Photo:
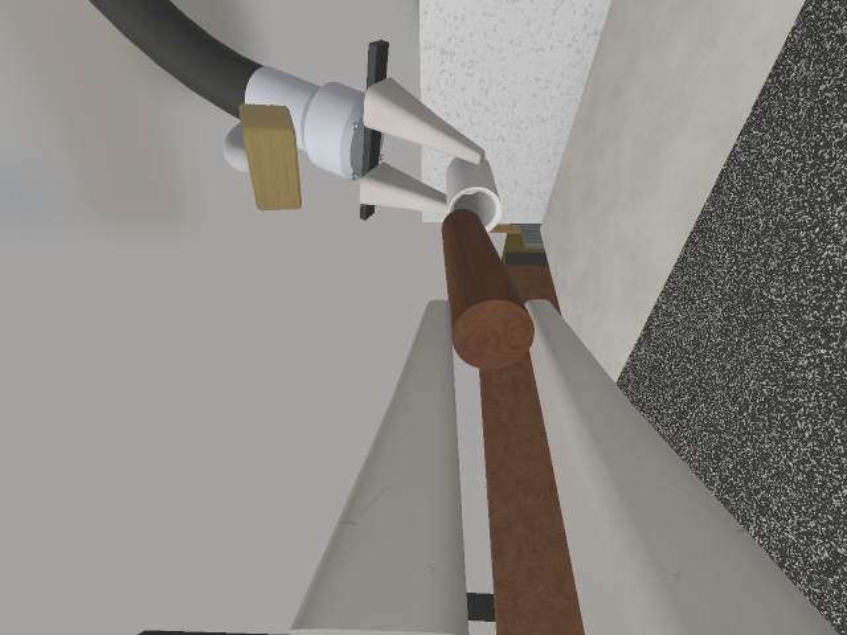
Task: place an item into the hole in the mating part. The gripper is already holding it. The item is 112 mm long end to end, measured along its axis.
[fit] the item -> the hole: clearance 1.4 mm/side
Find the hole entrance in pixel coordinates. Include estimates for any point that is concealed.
[474, 213]
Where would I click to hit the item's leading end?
[461, 229]
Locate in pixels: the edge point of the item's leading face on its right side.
[482, 225]
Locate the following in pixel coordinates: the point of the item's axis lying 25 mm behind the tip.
[465, 242]
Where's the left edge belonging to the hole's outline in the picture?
[453, 217]
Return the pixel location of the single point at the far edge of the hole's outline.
[476, 231]
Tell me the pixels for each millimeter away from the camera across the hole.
1.5
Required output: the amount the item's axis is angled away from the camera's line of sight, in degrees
16
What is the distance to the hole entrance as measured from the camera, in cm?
22.0 cm
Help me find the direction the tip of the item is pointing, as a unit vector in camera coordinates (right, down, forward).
[0.02, -0.48, 0.88]
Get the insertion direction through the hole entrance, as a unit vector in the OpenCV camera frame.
[0.02, -0.70, 0.71]
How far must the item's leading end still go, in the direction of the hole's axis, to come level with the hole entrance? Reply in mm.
18.7 mm
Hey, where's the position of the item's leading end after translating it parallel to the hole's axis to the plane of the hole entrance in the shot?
[460, 213]
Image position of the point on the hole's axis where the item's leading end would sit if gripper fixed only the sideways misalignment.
[477, 229]
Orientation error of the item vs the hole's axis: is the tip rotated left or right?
left
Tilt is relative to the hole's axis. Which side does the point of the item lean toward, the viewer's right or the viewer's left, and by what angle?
The viewer's left, 3°
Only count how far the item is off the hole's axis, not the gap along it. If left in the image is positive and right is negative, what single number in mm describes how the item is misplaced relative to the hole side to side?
+8.3 mm
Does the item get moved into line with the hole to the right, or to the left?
right
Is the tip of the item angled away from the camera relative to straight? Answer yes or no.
yes
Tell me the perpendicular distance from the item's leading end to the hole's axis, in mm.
8.5
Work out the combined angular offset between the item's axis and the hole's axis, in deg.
16
